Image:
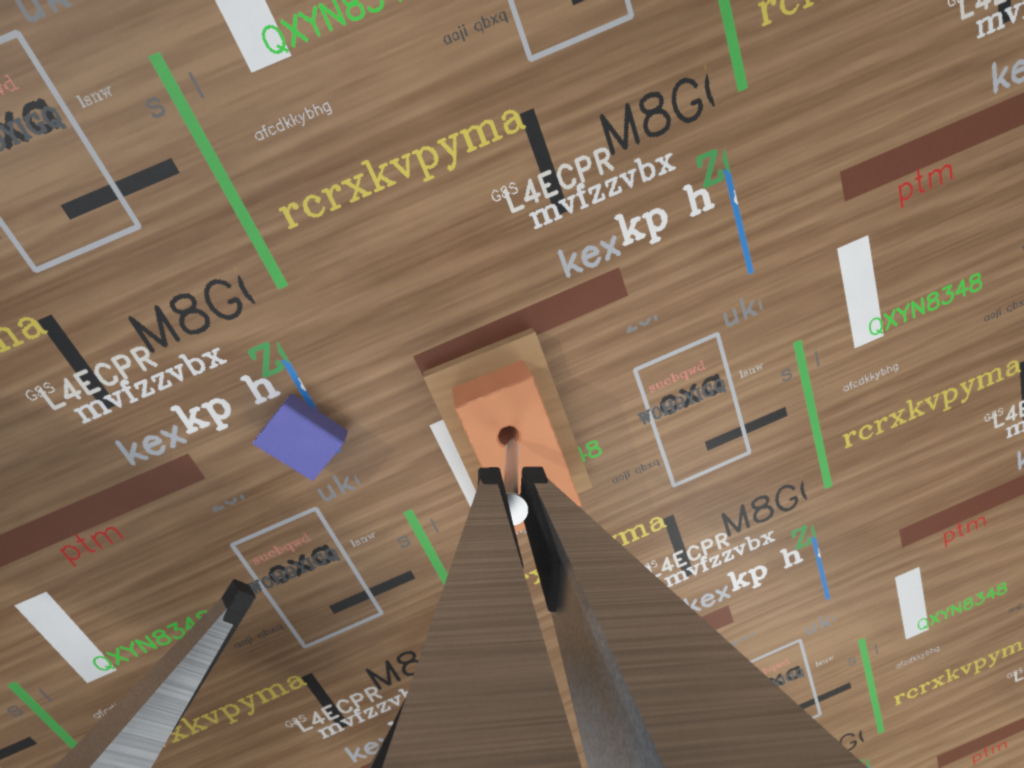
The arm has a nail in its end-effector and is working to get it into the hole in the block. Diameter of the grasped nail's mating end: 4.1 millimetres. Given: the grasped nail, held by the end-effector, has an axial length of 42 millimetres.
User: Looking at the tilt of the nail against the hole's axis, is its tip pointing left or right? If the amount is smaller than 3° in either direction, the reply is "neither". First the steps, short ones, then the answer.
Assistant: Tip at [512, 438]
30 mm back along its center line: [510, 485]
If it were straight, that would be at [529, 484]
The difference has a component of 18.2 px left
At about 3.77 px/mm, that's 18.2 / 3.77 = 4.8 mm
Its back end leans asin(4.8 / 30) = 9° that way, so its tip points right
Answer: Right

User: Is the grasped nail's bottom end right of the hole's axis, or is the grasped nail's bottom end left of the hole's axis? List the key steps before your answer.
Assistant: Tip at [512, 438], hole at [509, 436]
Gap along the axis ≈ 1.4 mm
Pushed straight in, it lands at [512, 436]
Its miss has a component of 2.9 px right
Scale that way ≈ 3.14 px/mm
Offset = 2.9 / 3.14 = 0.9 mm
Answer: Right

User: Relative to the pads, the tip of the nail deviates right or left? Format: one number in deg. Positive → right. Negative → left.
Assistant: 9

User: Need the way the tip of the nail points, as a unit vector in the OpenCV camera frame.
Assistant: [0.02, -0.32, 0.95]
